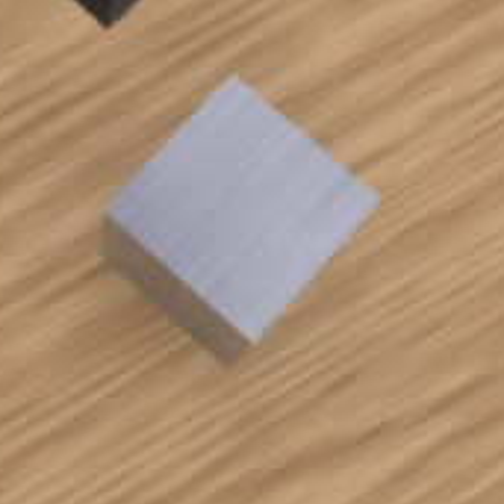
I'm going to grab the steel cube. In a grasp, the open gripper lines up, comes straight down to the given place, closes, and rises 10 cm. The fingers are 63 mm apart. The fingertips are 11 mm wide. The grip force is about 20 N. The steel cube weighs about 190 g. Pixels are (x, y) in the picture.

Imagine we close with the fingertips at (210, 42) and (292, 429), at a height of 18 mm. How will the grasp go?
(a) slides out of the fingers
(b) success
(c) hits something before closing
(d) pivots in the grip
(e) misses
b
